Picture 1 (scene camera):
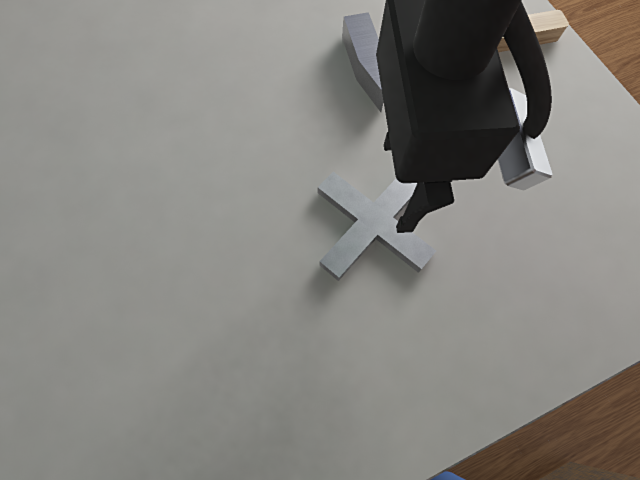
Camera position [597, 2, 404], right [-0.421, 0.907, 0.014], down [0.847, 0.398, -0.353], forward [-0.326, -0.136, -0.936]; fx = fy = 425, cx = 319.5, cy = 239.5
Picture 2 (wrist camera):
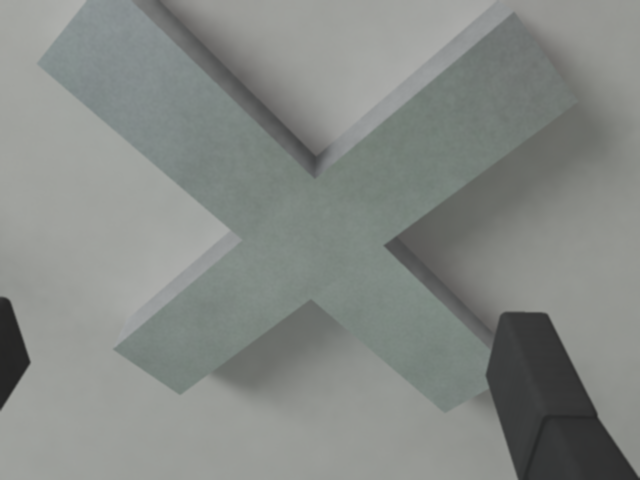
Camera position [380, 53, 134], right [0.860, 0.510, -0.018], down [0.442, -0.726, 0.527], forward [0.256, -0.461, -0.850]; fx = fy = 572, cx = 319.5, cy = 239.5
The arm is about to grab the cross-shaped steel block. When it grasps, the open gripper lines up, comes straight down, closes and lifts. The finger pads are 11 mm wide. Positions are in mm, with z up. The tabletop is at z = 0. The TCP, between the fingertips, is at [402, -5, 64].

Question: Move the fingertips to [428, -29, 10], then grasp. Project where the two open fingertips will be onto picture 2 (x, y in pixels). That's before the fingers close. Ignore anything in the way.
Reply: [187, 295] and [463, 303]

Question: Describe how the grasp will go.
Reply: A finger hits the cross-shaped steel block on the way in.

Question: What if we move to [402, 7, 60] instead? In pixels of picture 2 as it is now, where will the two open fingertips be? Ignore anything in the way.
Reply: [56, 261] and [535, 275]

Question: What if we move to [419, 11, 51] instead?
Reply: [182, 255] and [613, 268]

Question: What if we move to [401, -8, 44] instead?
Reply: [62, 268] and [453, 279]

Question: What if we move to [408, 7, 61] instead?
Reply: [94, 281] and [566, 295]

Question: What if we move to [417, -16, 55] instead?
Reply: [111, 365] and [506, 377]
